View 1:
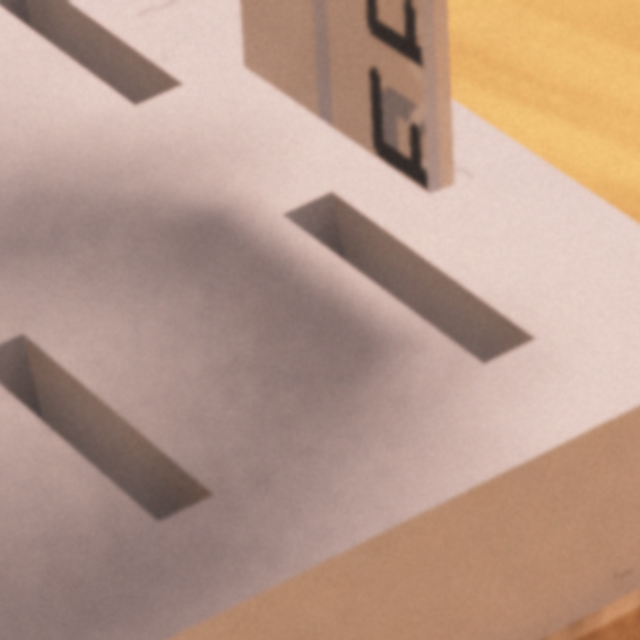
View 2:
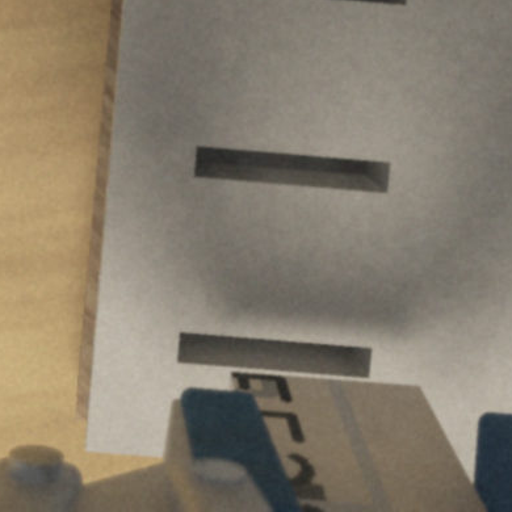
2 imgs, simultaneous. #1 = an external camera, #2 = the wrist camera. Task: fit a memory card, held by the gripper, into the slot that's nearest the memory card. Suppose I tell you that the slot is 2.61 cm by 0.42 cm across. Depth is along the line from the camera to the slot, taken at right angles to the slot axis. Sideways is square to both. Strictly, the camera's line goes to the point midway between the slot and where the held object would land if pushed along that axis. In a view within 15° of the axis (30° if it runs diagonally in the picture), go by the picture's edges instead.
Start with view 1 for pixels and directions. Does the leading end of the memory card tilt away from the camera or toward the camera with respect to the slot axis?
toward
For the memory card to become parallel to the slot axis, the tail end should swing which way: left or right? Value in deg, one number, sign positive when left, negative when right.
6
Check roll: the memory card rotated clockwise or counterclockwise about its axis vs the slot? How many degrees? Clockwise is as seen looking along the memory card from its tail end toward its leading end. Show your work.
Across its leading end, its midline runs from (333,130) to (359,122)
Matched to the slot, that would run from (333,130) to (359,122)
So it's rolled about 0°
Answer: 0°
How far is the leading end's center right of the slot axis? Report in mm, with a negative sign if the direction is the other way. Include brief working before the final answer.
Leading end at (346,126), slot at (405,274)
Gap along the axis ≈ 9.8 mm
Pushed straight in, it lands at (368,247)
Its miss has a component of 32.2 px left
Scale that way ≈ 14.5 px/mm
Offset = 32.2 / 14.5 = 2.2 mm
Answer: -2.2
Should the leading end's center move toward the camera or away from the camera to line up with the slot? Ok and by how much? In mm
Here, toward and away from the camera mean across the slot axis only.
toward, 4.3 mm
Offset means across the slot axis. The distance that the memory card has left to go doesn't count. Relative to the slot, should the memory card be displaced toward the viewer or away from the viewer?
Toward the viewer
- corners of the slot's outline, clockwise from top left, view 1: (281,214), (331,191), (536,338), (484,364)
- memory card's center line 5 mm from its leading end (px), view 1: (343,59)
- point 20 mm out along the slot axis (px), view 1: (362,20)
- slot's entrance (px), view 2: (274,355)
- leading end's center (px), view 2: (324,385)
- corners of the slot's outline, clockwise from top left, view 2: (179,332), (372,347), (369,378), (176,362)
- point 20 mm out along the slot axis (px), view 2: (299,414)
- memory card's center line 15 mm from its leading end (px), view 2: (348,451)
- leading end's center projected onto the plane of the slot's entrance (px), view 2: (310,358)
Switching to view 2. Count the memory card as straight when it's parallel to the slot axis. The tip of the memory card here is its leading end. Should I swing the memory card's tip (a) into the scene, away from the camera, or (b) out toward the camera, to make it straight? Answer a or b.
a
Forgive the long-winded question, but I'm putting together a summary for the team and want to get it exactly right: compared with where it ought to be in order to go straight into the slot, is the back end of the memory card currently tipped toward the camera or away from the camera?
Away
